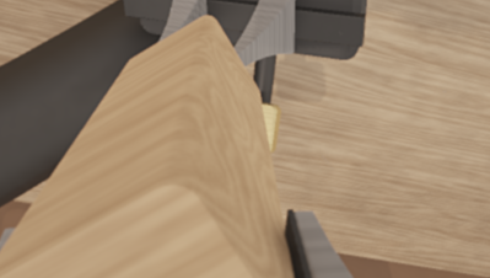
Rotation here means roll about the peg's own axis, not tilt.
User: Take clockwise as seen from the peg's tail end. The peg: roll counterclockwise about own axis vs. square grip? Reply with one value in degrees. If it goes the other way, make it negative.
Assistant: 31.0
